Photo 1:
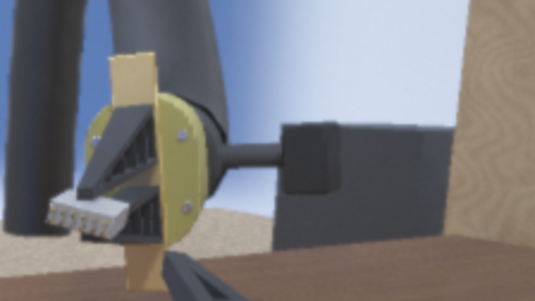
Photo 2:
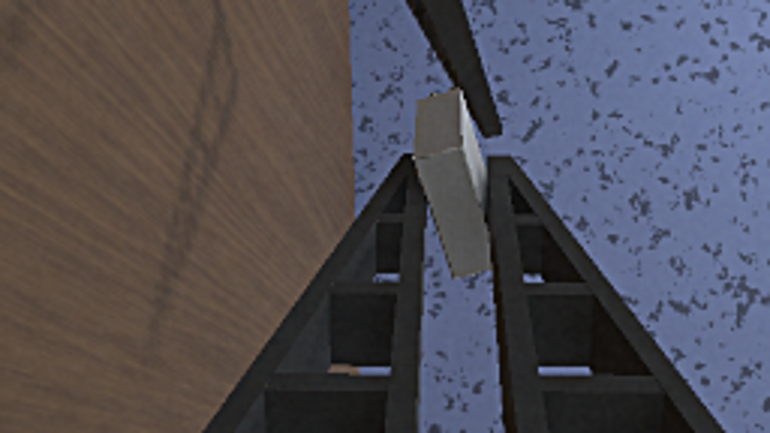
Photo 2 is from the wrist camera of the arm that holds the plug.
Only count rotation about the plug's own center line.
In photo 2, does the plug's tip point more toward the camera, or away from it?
away
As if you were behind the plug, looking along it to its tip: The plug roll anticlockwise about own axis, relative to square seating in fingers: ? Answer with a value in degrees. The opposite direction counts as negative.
17
